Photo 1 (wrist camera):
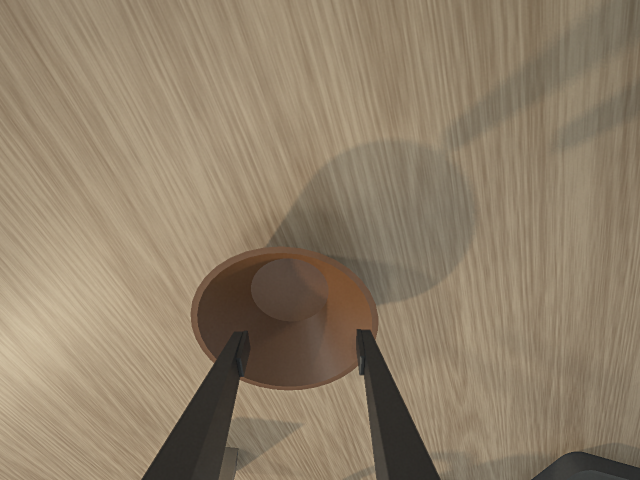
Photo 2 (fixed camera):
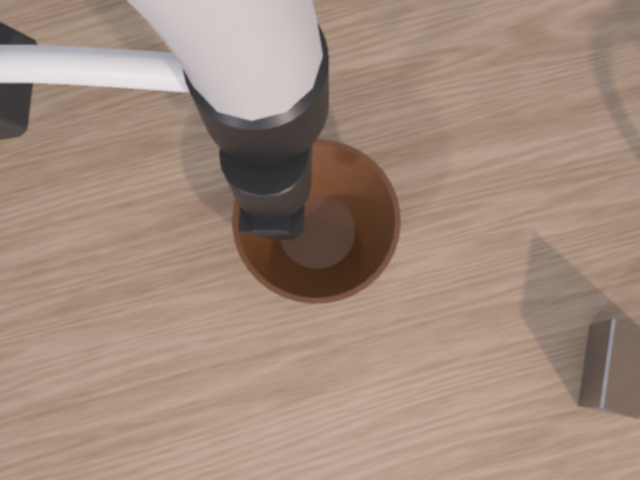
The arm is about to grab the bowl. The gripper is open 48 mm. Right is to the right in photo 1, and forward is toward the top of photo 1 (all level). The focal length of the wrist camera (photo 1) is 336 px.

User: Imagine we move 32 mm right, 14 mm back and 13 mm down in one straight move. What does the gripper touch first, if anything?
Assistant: Nothing

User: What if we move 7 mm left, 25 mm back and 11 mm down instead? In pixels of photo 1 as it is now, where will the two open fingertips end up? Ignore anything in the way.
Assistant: [244, 358] and [337, 357]

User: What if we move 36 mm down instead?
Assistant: [261, 291] and [349, 289]
